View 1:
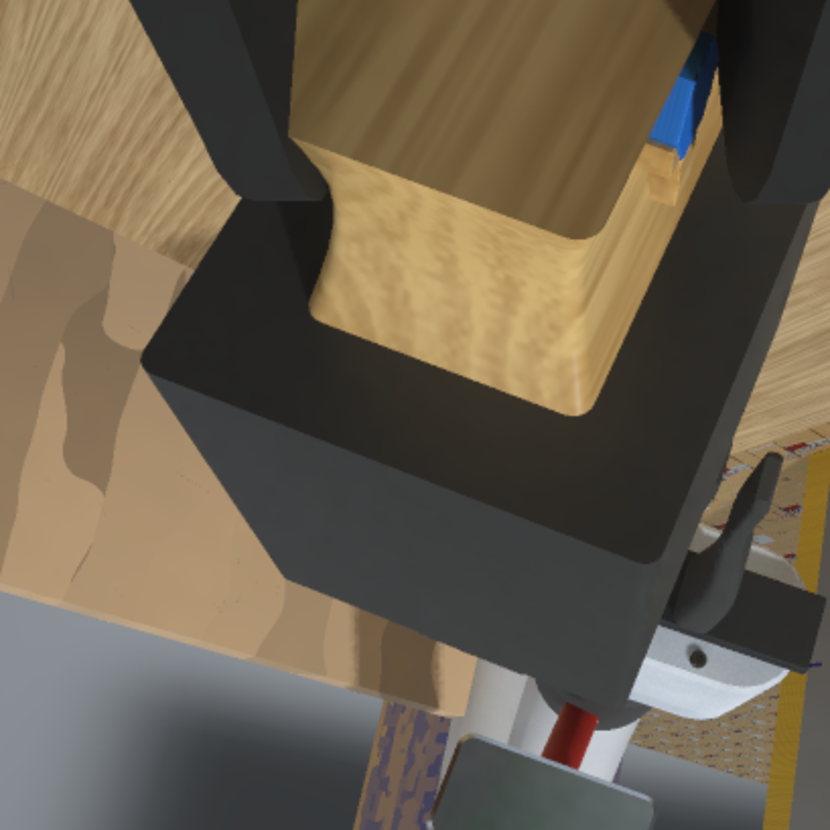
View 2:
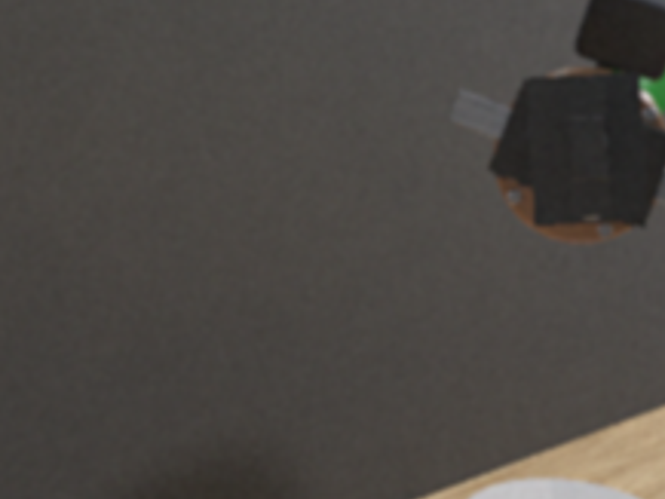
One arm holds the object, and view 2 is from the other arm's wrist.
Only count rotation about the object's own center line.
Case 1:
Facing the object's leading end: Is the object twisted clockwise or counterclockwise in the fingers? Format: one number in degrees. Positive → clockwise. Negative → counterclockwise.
-24
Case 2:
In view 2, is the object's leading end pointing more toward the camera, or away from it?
Toward
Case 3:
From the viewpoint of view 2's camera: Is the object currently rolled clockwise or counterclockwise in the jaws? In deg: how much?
Counterclockwise, 24°
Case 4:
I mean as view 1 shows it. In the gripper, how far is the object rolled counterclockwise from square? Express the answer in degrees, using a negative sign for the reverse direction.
-24
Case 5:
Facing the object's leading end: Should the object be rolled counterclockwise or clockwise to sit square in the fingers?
Clockwise
